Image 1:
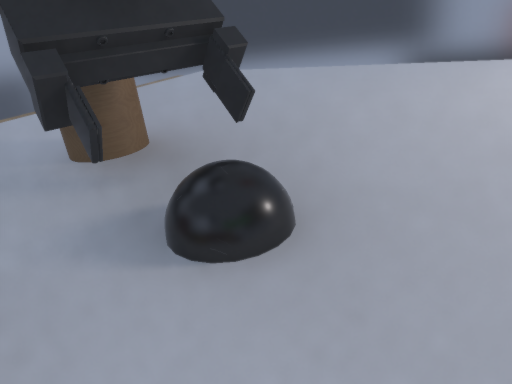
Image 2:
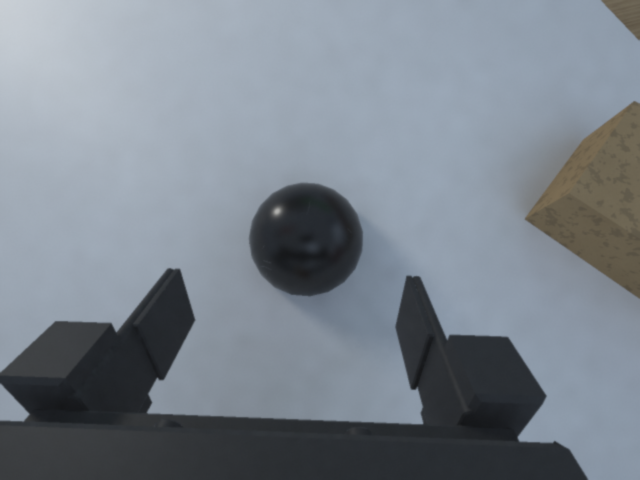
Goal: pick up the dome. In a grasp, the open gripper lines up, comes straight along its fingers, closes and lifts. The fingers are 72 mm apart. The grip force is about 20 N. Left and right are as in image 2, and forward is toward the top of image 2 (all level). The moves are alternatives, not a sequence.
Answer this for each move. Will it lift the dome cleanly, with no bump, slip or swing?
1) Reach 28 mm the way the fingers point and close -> No.
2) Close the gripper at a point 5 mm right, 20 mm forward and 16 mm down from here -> No.
